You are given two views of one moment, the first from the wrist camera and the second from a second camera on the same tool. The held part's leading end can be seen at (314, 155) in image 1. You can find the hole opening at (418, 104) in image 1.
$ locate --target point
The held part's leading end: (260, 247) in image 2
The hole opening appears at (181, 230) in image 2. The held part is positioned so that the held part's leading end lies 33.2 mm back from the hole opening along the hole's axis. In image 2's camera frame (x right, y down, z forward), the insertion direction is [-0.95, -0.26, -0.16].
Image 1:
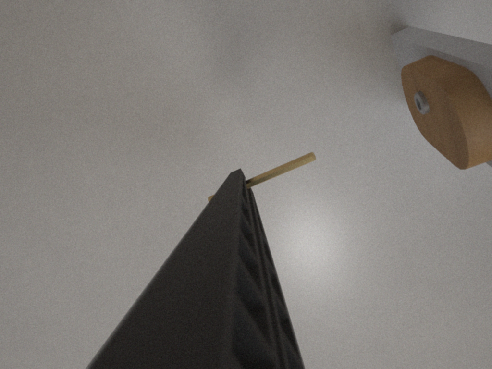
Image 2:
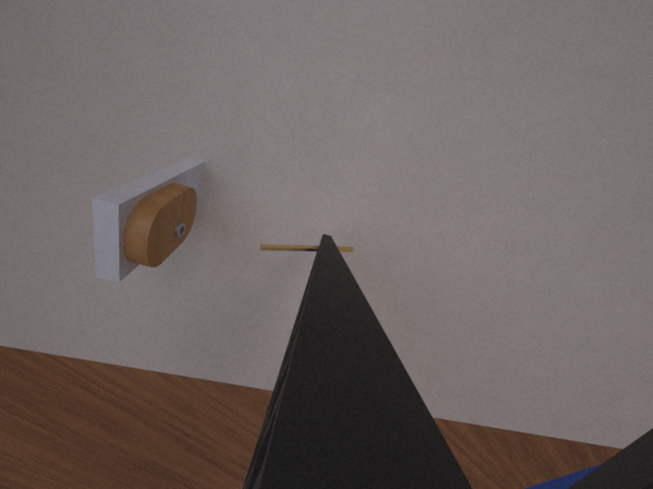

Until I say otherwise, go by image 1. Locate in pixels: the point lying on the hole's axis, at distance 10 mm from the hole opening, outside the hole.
(384, 118)
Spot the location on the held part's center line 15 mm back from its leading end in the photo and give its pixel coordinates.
(273, 173)
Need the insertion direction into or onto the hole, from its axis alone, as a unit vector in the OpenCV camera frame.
[0.90, -0.36, -0.23]
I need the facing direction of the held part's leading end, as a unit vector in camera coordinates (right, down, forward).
[0.80, -0.34, -0.50]
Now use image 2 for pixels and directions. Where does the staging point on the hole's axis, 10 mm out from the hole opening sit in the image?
(206, 236)
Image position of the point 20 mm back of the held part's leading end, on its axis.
(305, 248)
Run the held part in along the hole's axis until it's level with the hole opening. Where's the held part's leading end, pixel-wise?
(181, 226)
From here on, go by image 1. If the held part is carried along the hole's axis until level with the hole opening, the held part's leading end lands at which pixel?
(421, 112)
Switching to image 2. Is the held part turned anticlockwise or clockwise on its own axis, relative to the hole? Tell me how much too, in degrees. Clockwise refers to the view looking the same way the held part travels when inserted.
Hard to tell from this view: somewhere between 20 degrees clockwise and 12 degrees anticlockwise. A closer look or another angle would help.
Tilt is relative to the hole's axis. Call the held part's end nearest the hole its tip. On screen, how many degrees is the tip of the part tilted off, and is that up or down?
14°, down
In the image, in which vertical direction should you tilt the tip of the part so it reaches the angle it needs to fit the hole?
Up
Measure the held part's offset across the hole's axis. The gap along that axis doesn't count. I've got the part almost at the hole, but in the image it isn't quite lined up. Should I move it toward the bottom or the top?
bottom
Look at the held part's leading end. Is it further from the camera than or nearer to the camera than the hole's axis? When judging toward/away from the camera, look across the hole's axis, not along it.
nearer
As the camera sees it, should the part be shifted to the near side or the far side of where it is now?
the far side
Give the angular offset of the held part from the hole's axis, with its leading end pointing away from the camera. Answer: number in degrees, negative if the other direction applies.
-9
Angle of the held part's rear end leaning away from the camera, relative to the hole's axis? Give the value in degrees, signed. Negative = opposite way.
9
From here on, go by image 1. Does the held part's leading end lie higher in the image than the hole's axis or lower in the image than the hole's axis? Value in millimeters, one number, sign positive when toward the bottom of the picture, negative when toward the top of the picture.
2.7
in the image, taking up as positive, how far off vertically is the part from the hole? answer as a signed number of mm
-2.7 mm
